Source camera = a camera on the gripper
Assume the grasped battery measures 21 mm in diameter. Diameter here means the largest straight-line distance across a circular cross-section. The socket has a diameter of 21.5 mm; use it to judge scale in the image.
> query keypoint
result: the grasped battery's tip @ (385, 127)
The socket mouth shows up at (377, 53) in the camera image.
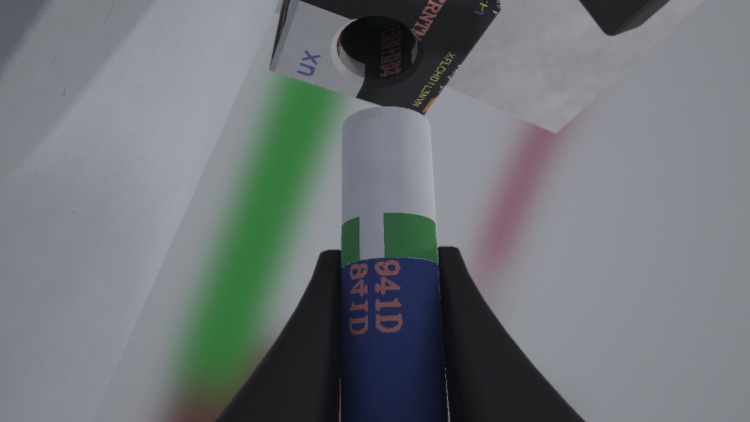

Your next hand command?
Swing the grasped battery's tail end 2° to the left and 14° toward the viewer, pivoting on its leading end. Move the grasped battery 2.6 mm to the left and 1.1 mm toward the viewer. Then guide it straight in.
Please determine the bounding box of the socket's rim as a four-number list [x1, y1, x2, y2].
[336, 19, 417, 83]
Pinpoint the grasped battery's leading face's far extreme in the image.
(384, 146)
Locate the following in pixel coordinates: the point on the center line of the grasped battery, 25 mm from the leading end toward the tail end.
(388, 227)
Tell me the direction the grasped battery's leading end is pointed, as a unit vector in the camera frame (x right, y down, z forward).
[-0.03, -0.94, 0.35]
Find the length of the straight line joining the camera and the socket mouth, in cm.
14.2 cm
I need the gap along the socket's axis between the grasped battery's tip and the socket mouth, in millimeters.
24.8
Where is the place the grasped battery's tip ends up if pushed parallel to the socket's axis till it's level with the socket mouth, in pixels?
(386, 56)
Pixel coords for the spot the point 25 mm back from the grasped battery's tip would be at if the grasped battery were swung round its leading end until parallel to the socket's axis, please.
(385, 216)
